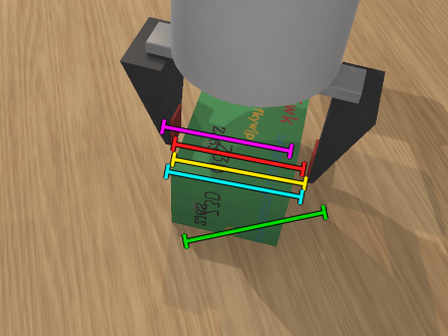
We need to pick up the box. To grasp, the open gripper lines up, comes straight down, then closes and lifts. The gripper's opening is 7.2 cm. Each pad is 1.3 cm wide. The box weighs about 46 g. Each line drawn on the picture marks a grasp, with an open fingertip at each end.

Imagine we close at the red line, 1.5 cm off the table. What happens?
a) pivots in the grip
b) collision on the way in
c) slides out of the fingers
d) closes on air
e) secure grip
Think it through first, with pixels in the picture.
Open fingertips: [174, 144] and [303, 169]
Way in: clear.
The fingers overlap it by 2.7 cm from their tips.
Width at the pads: 5.6 cm
Once gripped, the pads press on it head-on.
Weight: about 46 g
Center of mass: [242, 154], 0.4 cm horizontally from the middle of where it's gripped
The pads can hold that.
Answer: e
